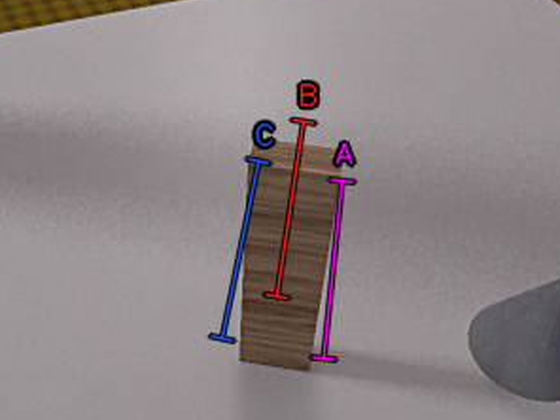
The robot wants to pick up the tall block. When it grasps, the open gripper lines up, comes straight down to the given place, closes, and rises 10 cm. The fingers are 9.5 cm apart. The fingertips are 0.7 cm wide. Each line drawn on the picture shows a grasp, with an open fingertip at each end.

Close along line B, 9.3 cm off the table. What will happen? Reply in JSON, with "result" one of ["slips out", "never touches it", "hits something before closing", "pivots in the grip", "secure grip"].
{"result": "secure grip"}
